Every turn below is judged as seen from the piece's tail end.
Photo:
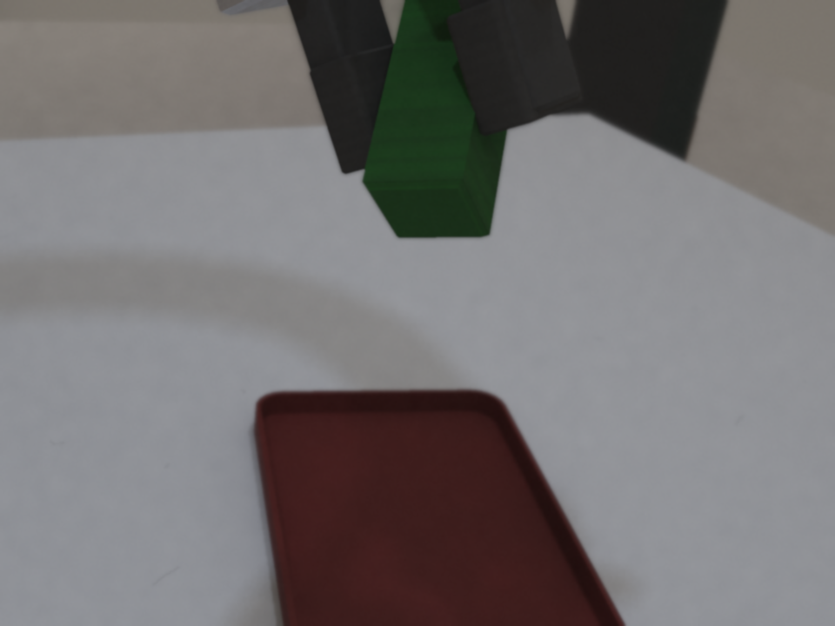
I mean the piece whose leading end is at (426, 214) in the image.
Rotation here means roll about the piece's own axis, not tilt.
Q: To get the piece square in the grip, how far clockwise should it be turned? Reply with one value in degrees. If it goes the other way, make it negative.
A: 20.4
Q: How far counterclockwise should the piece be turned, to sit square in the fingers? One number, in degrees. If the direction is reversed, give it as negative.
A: -20.4
